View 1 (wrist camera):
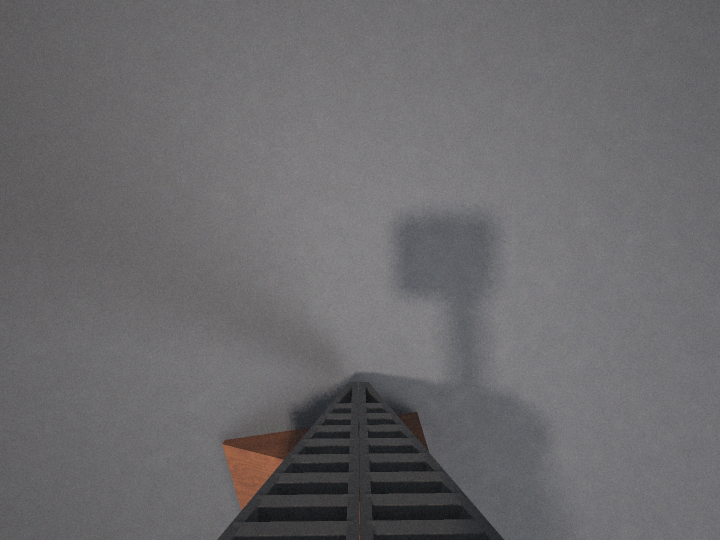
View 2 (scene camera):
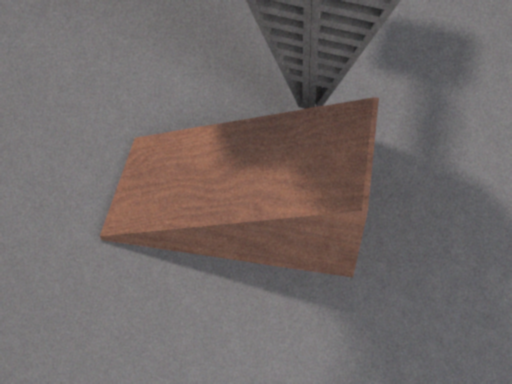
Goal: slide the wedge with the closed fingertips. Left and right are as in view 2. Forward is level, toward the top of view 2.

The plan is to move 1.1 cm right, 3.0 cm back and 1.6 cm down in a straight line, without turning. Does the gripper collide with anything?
Yes
